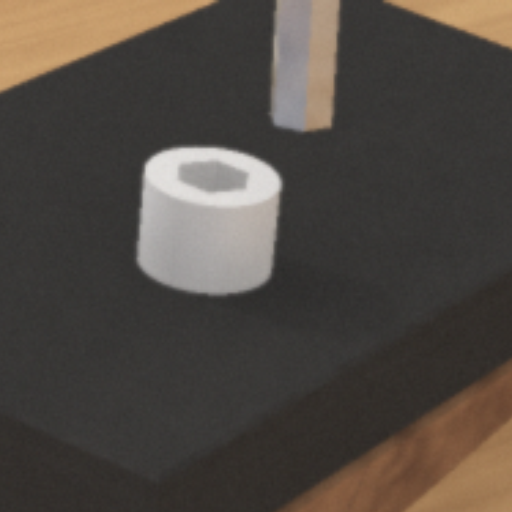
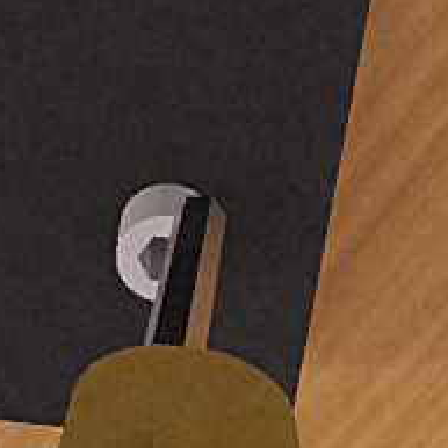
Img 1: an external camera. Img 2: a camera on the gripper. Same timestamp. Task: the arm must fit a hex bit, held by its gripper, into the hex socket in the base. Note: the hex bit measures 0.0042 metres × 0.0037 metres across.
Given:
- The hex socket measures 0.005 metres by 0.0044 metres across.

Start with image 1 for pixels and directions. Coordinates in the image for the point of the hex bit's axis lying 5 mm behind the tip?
(304, 48)
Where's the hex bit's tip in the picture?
(300, 123)
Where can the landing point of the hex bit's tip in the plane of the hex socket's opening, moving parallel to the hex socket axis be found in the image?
(296, 161)
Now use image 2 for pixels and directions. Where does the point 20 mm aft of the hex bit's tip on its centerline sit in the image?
(176, 337)
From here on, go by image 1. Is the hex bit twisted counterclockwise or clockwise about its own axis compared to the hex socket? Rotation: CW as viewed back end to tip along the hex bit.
Counterclockwise
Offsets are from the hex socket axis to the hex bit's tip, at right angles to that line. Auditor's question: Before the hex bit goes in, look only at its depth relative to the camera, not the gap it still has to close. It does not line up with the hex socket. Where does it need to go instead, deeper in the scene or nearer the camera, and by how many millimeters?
Nearer the camera, 4 mm
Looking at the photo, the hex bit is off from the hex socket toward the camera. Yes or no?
No
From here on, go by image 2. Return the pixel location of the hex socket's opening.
(166, 259)
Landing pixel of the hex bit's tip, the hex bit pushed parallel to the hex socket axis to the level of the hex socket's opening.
(200, 200)
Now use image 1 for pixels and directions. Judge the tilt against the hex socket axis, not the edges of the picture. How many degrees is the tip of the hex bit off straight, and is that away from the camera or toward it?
5°, toward the camera
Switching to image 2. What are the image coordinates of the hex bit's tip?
(200, 214)
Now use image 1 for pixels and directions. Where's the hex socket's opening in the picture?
(212, 176)
